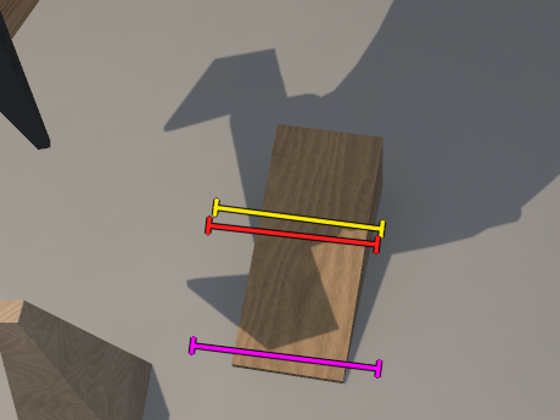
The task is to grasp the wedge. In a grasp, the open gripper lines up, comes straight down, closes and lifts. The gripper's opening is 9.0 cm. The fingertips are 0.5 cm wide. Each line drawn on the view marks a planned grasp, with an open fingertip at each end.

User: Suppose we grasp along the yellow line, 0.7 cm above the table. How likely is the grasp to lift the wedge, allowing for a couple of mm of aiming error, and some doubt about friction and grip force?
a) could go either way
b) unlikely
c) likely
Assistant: c
